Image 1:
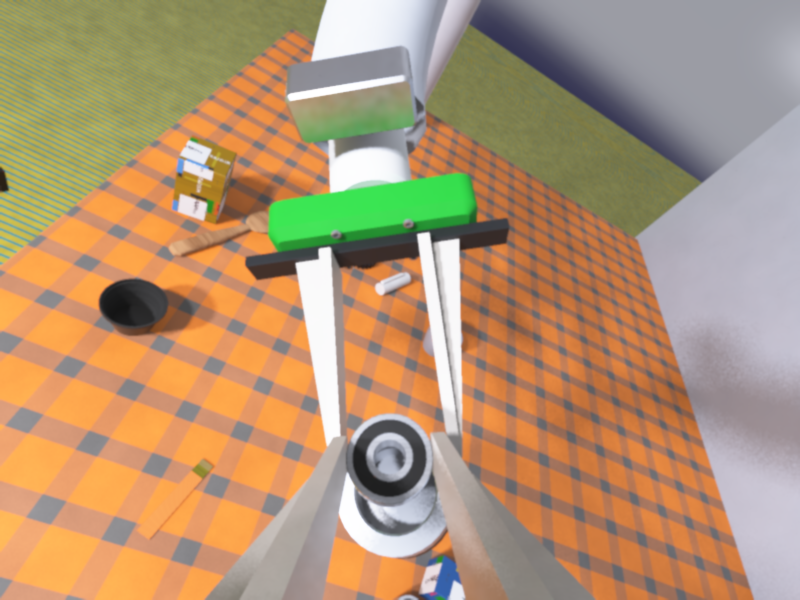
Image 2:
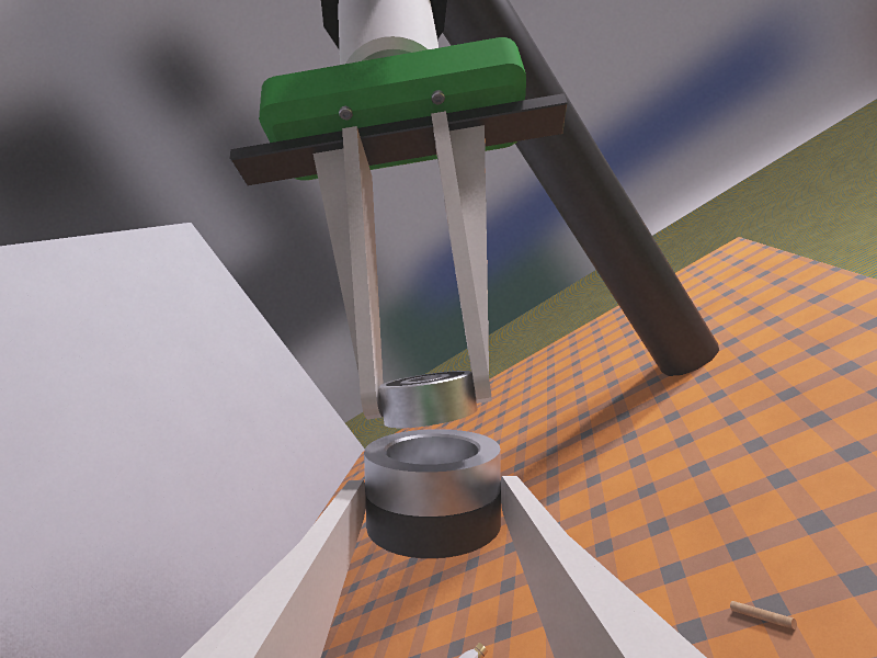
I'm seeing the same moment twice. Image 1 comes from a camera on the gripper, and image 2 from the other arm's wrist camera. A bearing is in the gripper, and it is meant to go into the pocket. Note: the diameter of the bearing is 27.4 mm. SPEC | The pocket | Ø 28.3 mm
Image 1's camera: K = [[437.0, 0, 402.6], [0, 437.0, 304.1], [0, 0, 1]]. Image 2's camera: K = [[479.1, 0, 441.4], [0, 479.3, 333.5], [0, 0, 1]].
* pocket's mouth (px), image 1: (395, 488)
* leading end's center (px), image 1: (389, 462)
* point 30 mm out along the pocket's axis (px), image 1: (382, 471)
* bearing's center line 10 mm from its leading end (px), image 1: (389, 457)
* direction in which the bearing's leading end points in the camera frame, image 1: [-0.02, 0.48, 0.88]
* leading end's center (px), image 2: (431, 416)
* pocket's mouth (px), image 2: (432, 447)
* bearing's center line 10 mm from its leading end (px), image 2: (425, 382)
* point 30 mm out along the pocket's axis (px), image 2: (430, 350)
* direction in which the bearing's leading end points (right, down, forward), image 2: [0.15, 0.99, 0.01]
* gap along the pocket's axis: 11.5 mm
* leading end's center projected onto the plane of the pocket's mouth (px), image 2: (431, 454)
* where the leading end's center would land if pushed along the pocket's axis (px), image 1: (394, 469)
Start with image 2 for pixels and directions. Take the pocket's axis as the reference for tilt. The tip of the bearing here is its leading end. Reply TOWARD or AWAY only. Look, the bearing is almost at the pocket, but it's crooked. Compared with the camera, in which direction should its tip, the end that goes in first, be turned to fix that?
AWAY
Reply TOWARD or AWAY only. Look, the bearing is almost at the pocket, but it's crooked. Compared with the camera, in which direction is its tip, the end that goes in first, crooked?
TOWARD
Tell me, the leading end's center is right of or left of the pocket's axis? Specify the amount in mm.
left, 0.2 mm
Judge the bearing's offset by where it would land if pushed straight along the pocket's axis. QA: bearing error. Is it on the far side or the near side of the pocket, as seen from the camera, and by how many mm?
Near side, 6.5 mm
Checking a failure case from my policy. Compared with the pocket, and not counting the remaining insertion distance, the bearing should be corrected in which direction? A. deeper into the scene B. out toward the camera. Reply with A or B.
A
